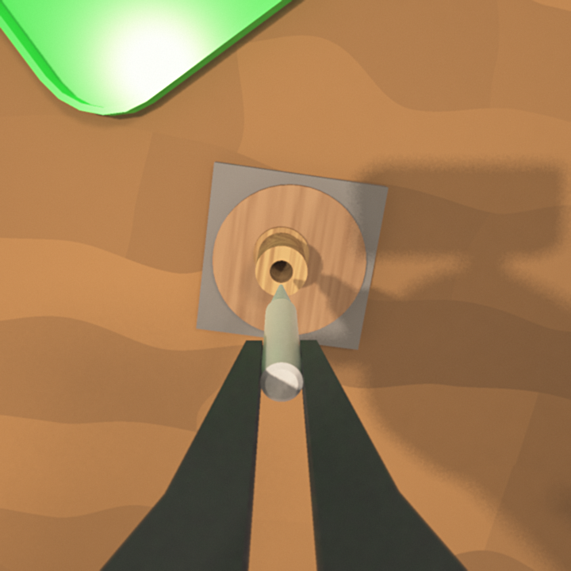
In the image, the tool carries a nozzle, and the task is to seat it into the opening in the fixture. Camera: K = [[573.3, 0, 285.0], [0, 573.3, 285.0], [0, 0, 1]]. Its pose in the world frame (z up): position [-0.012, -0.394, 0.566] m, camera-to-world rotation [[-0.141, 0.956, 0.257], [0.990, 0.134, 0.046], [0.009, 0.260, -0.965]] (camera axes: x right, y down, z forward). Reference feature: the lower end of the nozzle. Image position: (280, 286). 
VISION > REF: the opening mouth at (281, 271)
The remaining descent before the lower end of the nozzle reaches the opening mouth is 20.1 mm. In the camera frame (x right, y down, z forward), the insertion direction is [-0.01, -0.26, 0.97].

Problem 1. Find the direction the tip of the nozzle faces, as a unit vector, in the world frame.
[0.00, 0.00, -1.00]

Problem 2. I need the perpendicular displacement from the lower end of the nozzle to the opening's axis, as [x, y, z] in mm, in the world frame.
[0.0, 0.2, 0.0]

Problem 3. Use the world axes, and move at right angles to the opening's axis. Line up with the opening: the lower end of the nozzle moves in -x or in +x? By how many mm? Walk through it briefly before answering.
Move right ≈ 0.2 mm, along [-0.14, 0.99, 0.00]
Move down in the image ≈ 0.0 mm, along [0.99, 0.14, 0.00]
x: 0.2 × -0.14 + 0.0 × 0.99 = 0.0 mm
Answer: 0.0 mm

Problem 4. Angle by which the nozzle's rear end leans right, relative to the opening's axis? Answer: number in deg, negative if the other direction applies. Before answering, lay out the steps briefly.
Tip at (280, 286)
50 mm back along its center line: (281, 342)
If it were straight, that would be at (281, 342)
The difference has a component of 0.0 px right
At about 4.24 px/mm, that's 0.0 / 4.24 = 0.0 mm
Its rear end leans asin(0.0 / 50) = 0° that way
Answer: 0

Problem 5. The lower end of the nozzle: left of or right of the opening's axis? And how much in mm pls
Left, 0.2 mm

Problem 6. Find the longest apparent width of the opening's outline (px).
23 px

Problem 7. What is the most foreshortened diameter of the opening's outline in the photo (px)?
23 px

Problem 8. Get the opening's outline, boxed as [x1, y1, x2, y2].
[269, 260, 293, 283]

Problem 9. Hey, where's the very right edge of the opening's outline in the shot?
(293, 271)

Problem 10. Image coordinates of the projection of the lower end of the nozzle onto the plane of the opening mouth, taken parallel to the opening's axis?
(280, 271)
